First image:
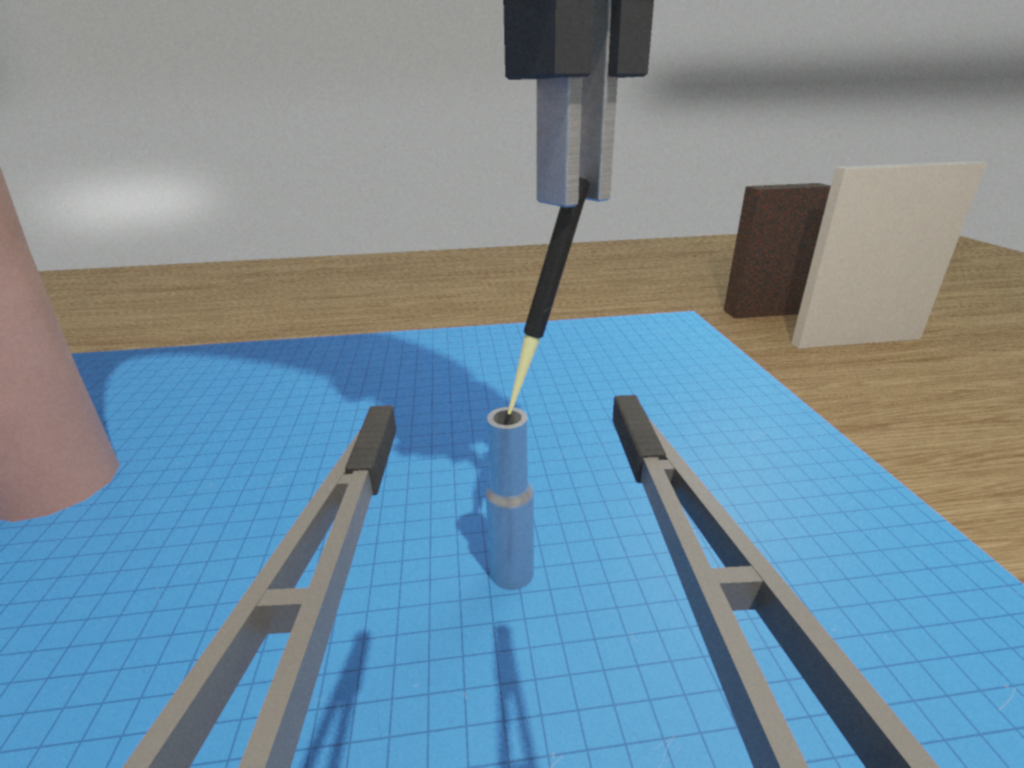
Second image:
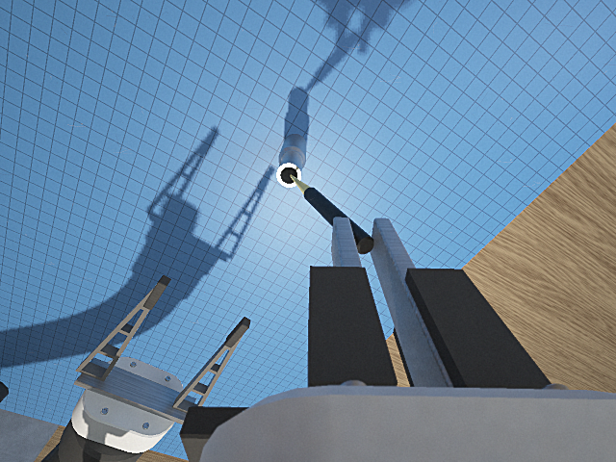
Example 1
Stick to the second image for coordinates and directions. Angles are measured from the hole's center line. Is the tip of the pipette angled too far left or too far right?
Too far left
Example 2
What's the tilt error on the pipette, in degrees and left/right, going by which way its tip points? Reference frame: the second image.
21° left
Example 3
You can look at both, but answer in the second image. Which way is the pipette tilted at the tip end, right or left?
Left
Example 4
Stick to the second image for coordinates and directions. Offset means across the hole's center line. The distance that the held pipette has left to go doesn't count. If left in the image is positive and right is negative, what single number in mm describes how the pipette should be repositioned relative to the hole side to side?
+1 mm
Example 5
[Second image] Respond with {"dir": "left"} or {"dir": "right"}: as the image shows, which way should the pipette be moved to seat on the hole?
{"dir": "left"}
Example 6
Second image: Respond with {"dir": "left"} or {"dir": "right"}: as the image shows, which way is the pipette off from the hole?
{"dir": "right"}
